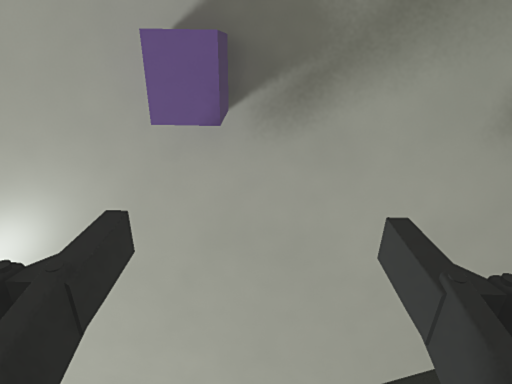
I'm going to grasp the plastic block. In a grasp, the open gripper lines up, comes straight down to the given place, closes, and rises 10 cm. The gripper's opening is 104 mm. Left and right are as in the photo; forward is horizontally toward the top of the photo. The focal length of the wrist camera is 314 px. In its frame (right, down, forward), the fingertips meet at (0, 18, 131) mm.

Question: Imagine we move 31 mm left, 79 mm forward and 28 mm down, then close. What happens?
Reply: It's held firmly, and lifts cleanly.

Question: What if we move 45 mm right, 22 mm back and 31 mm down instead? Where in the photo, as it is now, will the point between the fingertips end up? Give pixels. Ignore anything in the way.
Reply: (340, 239)

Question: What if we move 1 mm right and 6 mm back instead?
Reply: (259, 246)

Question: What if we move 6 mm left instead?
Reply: (243, 235)

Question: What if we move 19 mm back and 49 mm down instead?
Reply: (257, 217)

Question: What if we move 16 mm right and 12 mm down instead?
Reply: (292, 221)

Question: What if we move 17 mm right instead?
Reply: (296, 235)

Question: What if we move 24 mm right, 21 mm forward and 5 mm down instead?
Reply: (315, 185)

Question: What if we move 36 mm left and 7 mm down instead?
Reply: (175, 226)
